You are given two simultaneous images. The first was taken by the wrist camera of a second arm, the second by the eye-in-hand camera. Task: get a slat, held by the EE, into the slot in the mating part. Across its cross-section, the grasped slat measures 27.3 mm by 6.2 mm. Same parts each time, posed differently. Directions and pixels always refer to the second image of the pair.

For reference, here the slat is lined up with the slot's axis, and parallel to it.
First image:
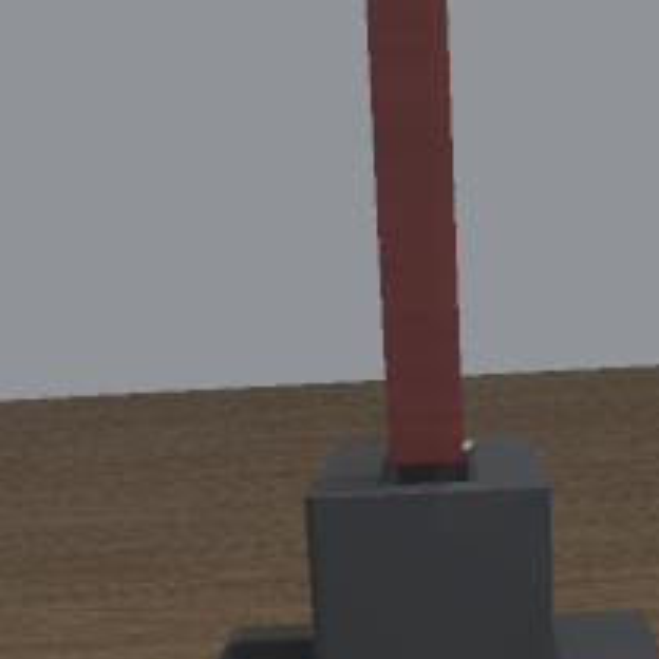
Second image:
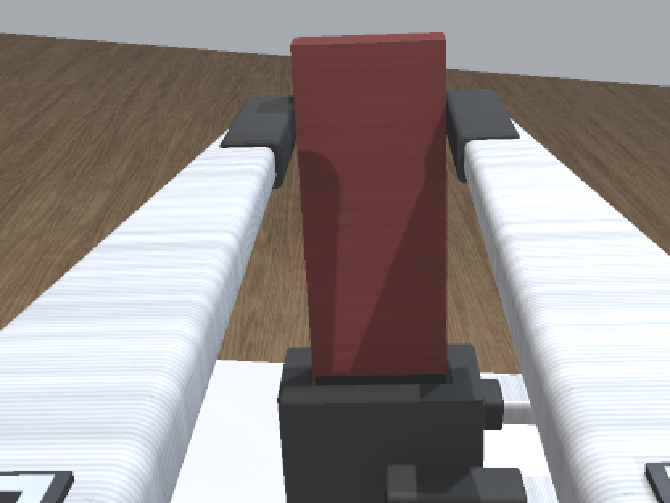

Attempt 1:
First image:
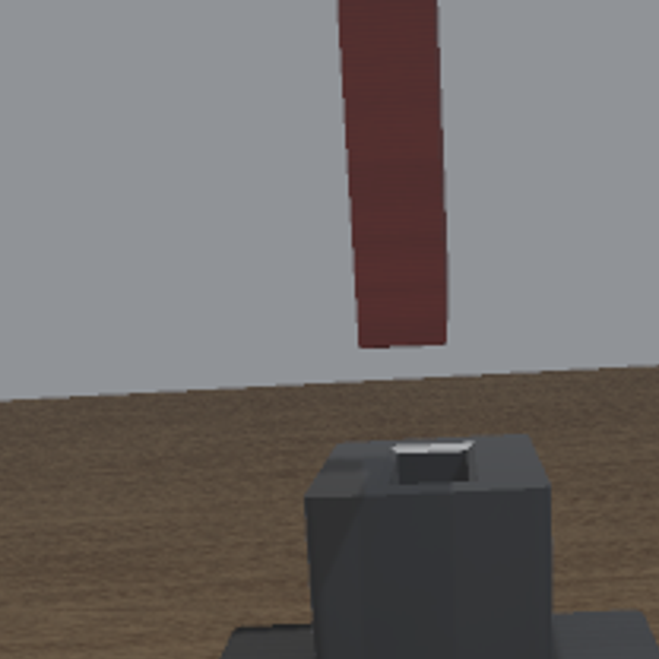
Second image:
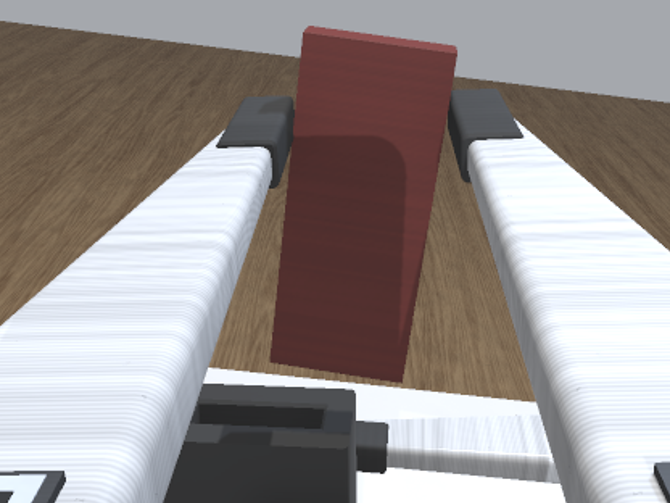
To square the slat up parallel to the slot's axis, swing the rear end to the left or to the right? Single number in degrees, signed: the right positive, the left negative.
-7.5

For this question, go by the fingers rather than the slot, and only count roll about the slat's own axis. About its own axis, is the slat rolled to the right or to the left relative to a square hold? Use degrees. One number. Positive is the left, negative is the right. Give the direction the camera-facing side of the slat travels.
3.5

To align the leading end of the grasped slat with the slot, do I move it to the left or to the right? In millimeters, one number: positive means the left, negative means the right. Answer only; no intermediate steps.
17.1
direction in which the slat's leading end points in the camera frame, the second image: [-0.12, 0.94, 0.33]

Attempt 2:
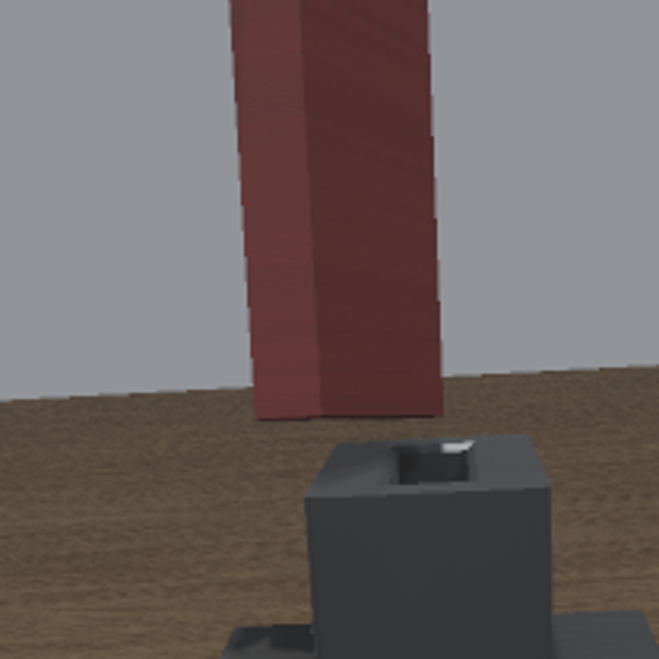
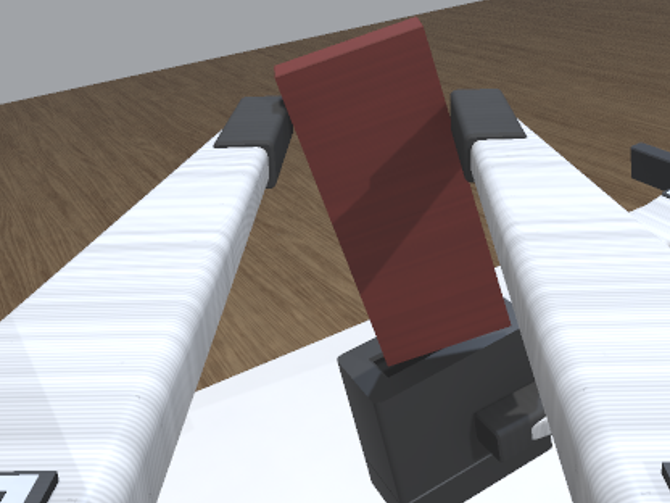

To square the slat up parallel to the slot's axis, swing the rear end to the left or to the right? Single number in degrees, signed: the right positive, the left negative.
5.6

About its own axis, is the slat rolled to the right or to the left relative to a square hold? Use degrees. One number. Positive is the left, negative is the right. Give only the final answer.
-7.7

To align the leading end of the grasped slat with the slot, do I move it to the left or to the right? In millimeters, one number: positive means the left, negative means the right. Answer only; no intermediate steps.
2.7
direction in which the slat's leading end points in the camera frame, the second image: [0.31, 0.85, 0.43]
